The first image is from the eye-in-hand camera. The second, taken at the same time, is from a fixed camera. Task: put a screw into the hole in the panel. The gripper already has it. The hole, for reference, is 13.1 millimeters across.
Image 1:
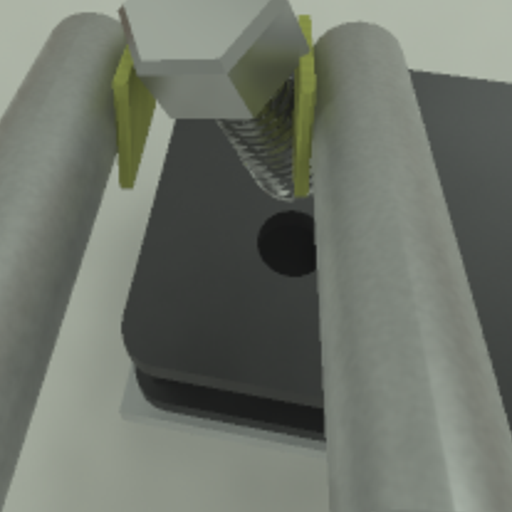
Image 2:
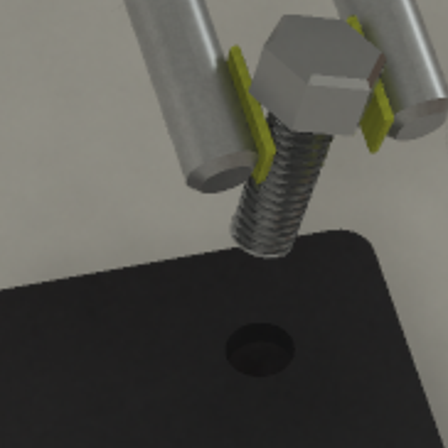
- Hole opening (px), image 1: (292, 242)
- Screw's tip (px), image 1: (293, 167)
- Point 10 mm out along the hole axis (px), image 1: (295, 217)
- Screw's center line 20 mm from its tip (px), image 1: (254, 99)
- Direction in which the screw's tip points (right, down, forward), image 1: [0.33, 0.56, 0.76]
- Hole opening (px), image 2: (259, 349)
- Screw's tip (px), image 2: (260, 237)
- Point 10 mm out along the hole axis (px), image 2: (259, 315)
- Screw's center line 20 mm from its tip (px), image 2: (291, 150)
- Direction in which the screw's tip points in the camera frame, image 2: [-0.28, 0.71, 0.65]
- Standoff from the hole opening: 3.0 cm
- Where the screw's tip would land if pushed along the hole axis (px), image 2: (263, 341)
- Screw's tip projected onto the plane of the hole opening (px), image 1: (285, 250)
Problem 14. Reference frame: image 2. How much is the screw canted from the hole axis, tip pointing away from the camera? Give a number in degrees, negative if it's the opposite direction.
-9
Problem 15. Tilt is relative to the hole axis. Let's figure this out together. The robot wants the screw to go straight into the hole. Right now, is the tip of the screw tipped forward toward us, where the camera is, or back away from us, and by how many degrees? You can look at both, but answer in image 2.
Forward toward us, 9 degrees.
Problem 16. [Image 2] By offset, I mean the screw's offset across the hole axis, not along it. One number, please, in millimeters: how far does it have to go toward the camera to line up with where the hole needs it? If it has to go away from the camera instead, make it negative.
+2 mm
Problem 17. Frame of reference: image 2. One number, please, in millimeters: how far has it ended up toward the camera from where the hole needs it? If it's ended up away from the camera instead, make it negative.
-2 mm
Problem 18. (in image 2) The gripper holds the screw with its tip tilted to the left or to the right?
The tip is tilted to the left.
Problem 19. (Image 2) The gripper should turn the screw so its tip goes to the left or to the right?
So the tip goes to the right.
